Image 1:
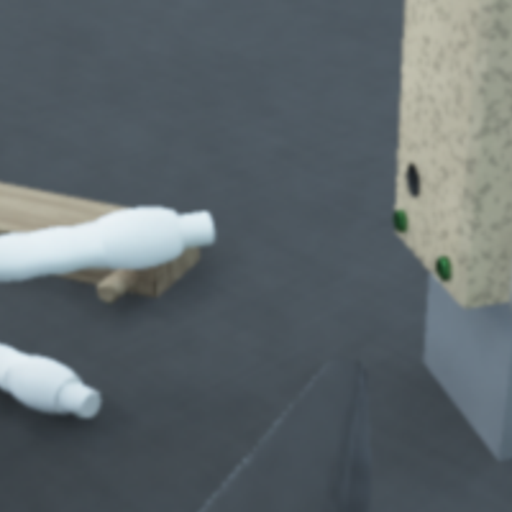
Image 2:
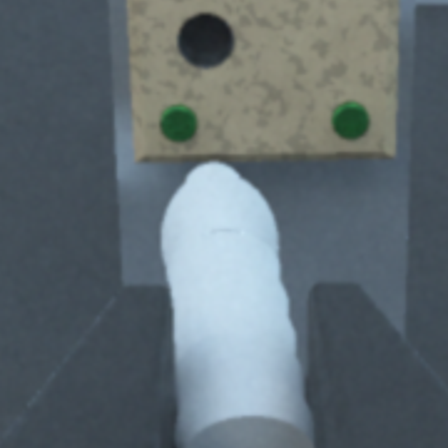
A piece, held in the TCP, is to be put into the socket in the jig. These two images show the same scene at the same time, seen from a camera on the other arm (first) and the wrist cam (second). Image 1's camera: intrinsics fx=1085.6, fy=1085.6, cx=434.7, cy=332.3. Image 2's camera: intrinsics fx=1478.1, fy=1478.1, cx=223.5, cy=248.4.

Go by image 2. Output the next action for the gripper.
Swing the piece's tail end 3° left, pivoting on its leading end. Shift the piece 1.4 mm left and 3.8 mm toward the camera. Then slide it straight in.
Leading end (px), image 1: (209, 228)
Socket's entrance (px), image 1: (413, 180)
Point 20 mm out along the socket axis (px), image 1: (308, 192)
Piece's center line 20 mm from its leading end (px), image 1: (89, 246)
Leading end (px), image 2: (212, 189)
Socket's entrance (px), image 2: (205, 41)
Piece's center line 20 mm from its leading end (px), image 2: (224, 278)
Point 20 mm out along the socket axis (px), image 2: (202, 92)
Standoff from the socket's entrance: 37.9 mm
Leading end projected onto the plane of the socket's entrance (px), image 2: (216, 73)
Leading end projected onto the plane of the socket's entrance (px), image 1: (414, 202)
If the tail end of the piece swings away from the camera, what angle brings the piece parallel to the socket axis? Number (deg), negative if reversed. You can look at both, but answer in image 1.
3
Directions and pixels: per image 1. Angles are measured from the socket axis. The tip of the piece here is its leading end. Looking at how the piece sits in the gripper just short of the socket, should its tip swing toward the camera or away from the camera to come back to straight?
Its tip should swing 3° toward the camera.
